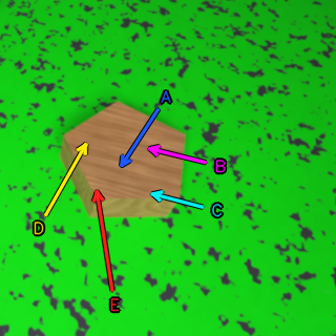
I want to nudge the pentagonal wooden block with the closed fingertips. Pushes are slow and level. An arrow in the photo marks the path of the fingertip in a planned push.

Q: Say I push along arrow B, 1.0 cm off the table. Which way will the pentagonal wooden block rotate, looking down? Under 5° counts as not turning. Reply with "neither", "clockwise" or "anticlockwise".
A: anticlockwise
